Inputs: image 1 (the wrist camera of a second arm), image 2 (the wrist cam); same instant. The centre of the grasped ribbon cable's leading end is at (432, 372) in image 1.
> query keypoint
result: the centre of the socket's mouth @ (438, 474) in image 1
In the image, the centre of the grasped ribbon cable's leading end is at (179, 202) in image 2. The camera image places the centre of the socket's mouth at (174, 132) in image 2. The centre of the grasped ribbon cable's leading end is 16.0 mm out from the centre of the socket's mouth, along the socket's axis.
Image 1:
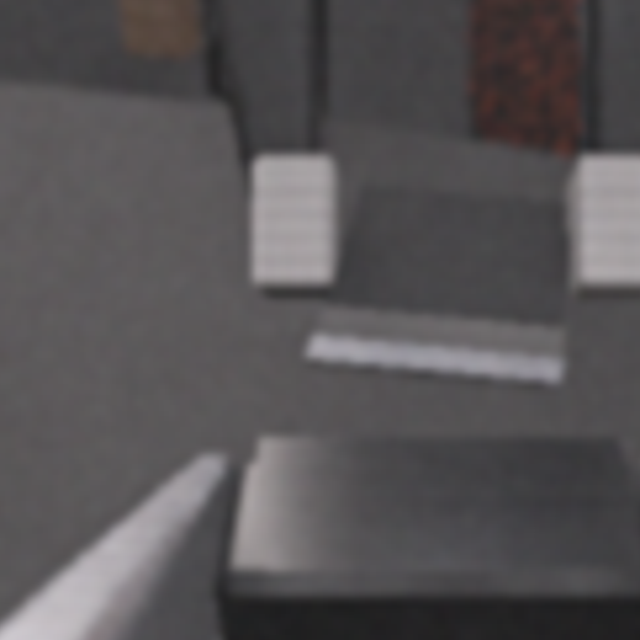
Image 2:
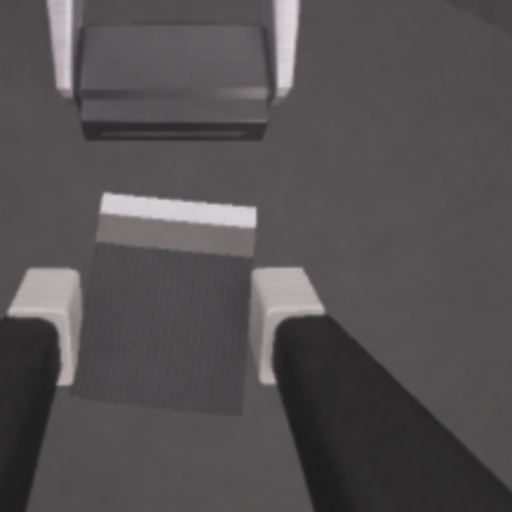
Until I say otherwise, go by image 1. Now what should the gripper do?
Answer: Tilt the grasped ribbon cable's back end 7 deg left and 6 deg away from the camera, pivoting on its leading end. Move the grasped ribbon cable 0.7 mm right and 2.3 mm away from the camera. Then guide it straight in.
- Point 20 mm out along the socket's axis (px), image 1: (438, 370)
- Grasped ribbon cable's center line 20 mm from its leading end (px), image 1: (452, 273)
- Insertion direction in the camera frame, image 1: [0.01, 0.62, -0.78]
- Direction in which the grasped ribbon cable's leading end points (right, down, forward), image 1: [-0.12, 0.69, -0.71]
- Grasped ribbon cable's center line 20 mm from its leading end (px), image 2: (167, 302)
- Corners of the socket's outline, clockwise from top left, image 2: (100, 130), (248, 129), (246, 133), (101, 134)
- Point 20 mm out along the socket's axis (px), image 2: (175, 225)
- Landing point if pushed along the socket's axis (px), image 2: (178, 127)
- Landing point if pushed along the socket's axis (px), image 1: (432, 456)
